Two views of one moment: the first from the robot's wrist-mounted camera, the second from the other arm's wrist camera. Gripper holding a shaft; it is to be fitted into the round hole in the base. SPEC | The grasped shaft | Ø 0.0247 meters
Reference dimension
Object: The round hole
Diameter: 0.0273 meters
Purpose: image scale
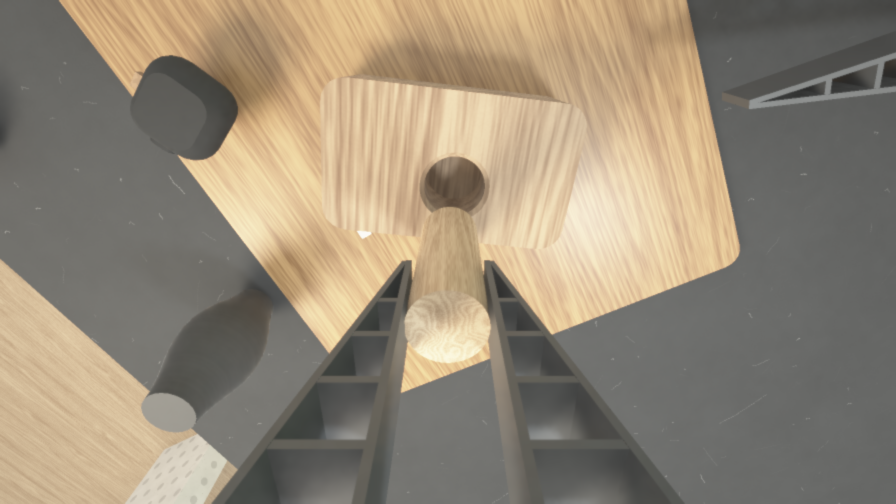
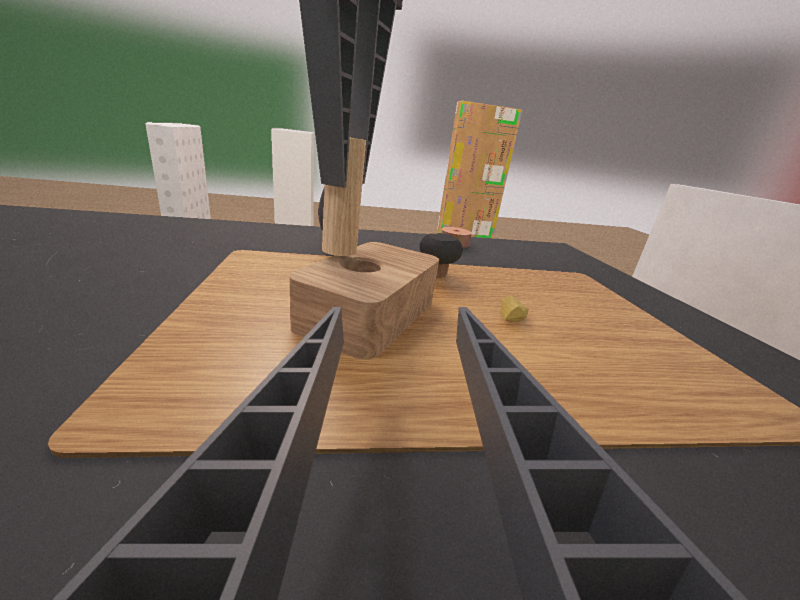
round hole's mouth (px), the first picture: [454, 188]
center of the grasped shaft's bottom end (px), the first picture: [449, 233]
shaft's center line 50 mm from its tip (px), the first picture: [448, 286]
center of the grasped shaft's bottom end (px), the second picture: [339, 250]
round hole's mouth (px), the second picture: [361, 264]
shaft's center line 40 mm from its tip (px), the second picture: [343, 193]
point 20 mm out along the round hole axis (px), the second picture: [363, 236]
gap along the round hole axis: 5.7 mm
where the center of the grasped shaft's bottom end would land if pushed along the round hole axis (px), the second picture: [339, 258]
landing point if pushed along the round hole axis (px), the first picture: [449, 228]

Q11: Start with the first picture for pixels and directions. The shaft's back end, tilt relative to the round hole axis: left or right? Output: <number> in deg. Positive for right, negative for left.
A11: -0.7

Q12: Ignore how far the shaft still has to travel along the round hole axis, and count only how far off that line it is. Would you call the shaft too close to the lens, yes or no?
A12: No

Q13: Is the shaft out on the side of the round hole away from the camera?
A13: Yes

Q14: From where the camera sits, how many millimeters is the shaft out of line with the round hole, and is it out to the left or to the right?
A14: 2.8 mm, to the left

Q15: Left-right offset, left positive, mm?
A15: 2.8 mm

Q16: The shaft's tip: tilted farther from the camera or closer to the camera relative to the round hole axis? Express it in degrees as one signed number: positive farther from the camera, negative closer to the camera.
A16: 1.0

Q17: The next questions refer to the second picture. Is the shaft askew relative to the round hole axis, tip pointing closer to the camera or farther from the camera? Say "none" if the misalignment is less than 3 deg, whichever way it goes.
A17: none

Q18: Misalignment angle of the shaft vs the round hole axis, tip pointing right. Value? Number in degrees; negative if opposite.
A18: -1.2
